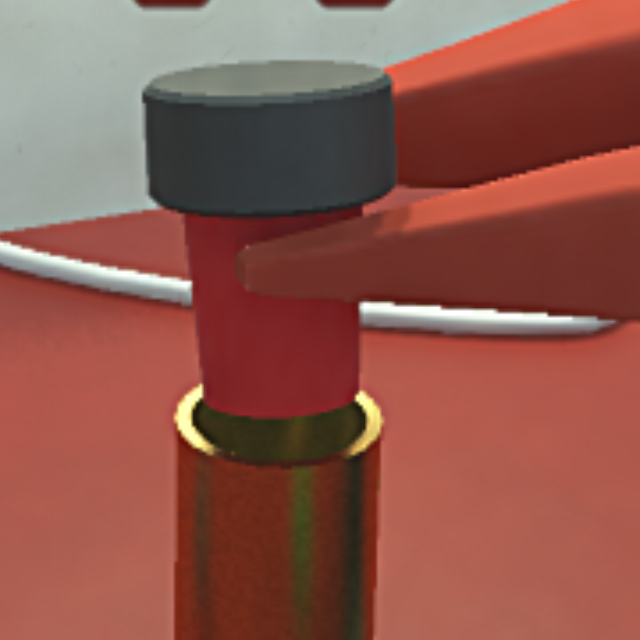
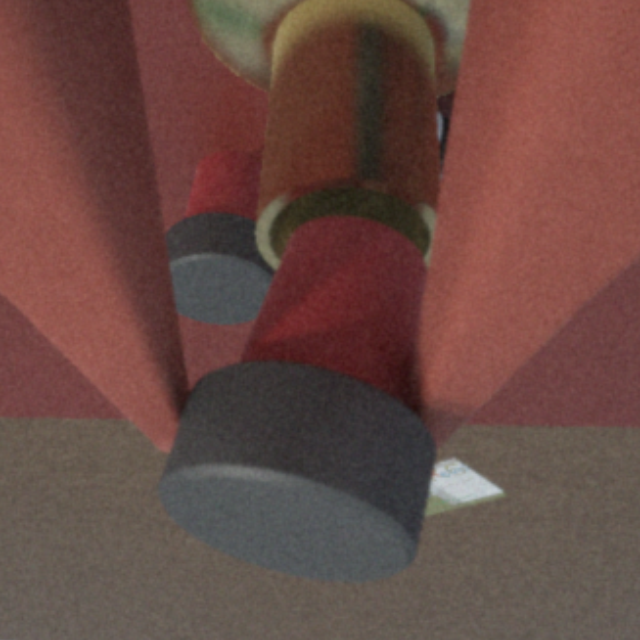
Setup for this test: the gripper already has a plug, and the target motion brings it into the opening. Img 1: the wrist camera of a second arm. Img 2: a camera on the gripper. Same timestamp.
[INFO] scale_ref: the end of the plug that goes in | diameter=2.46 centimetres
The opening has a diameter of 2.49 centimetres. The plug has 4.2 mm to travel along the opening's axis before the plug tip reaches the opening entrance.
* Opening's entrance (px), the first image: [279, 417]
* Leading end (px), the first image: [281, 393]
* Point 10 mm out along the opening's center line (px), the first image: [280, 351]
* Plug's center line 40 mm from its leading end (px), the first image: [268, 108]
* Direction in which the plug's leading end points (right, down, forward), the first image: [0.04, 1.00, 0.07]
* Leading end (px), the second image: [357, 263]
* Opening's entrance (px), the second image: [349, 240]
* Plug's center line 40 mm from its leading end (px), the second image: [291, 504]
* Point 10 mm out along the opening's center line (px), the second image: [348, 294]
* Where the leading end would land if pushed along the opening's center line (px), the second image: [357, 241]
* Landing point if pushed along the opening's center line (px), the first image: [280, 421]

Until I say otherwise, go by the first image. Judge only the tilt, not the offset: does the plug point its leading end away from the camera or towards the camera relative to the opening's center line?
Towards

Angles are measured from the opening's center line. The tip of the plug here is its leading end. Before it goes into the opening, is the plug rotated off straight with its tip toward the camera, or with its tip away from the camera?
It's rotated with its tip toward the camera.

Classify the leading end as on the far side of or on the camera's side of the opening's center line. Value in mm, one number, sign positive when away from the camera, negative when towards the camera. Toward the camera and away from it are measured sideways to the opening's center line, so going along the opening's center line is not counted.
-1.2

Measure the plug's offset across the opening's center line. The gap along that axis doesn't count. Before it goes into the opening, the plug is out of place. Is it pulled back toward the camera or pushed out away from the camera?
Pulled back

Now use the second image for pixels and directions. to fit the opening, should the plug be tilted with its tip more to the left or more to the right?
left

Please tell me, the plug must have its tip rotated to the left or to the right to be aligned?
To the left.
